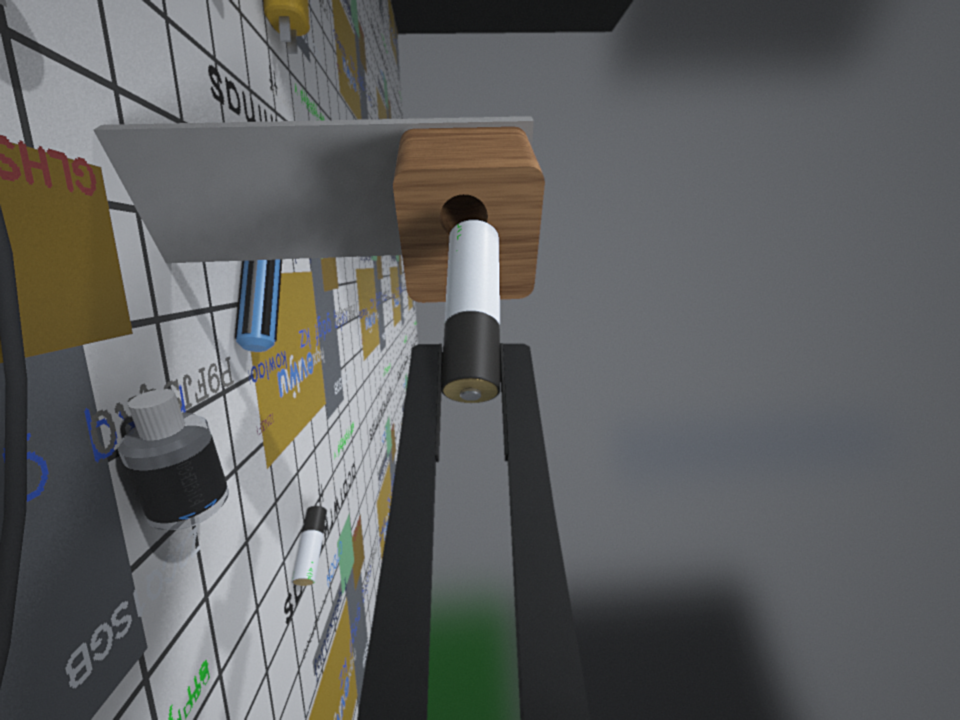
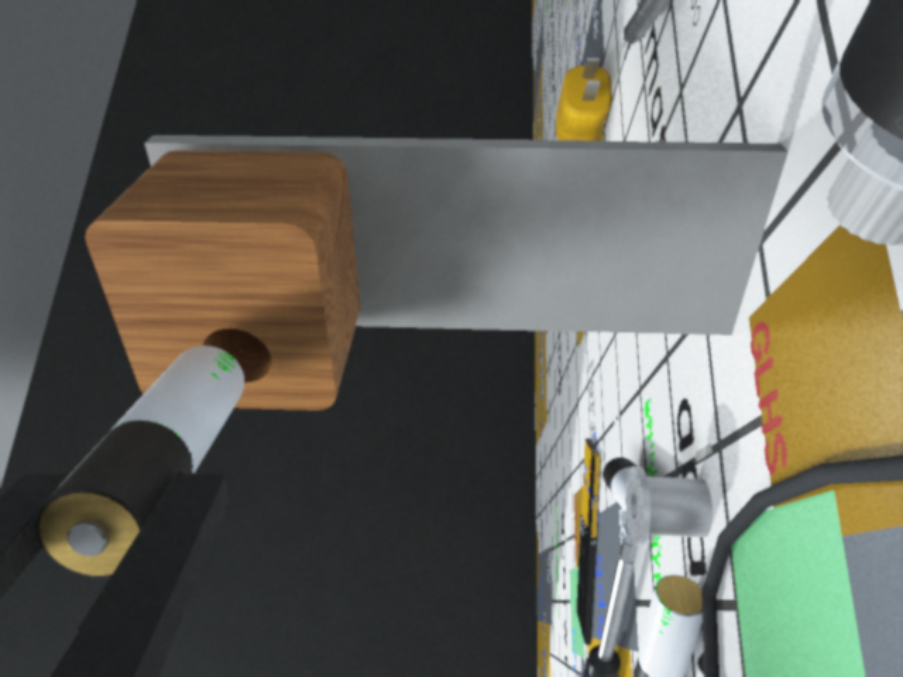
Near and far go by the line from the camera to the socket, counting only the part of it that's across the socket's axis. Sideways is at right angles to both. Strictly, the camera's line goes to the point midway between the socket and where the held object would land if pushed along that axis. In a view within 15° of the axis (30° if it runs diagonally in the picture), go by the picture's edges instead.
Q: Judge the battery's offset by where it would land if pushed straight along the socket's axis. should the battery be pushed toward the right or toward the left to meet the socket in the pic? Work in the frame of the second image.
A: toward the right
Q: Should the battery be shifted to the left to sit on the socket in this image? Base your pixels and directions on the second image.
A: No
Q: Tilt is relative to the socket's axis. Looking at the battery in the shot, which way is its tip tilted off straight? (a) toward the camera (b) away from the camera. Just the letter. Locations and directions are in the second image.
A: b
